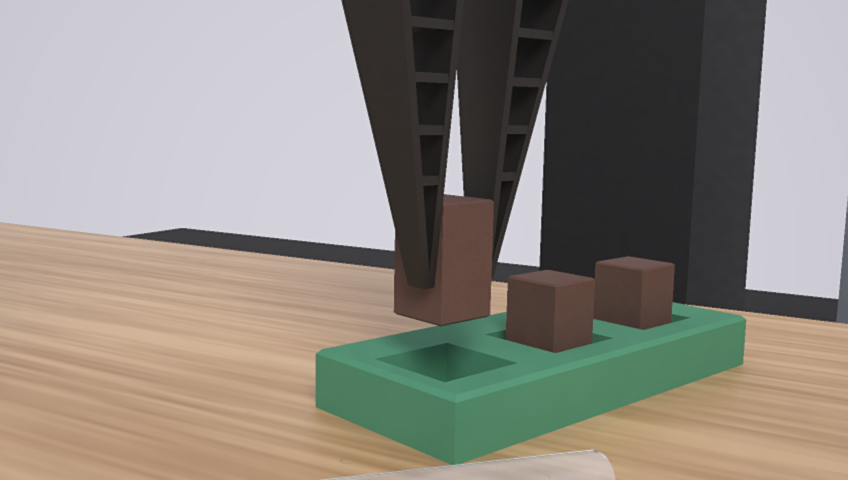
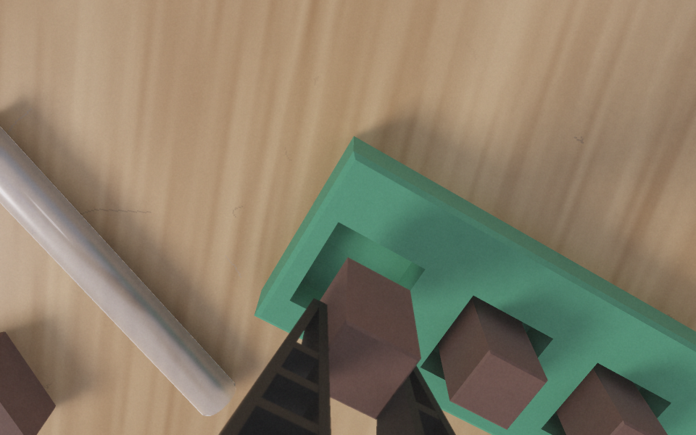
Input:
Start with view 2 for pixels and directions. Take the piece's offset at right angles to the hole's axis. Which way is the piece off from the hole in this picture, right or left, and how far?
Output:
Right, 0.9 mm
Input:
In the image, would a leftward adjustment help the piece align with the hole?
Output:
Yes
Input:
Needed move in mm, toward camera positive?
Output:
-1.5 mm
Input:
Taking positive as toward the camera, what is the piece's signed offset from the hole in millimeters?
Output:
+1.5 mm
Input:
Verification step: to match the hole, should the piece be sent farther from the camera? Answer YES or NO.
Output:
YES
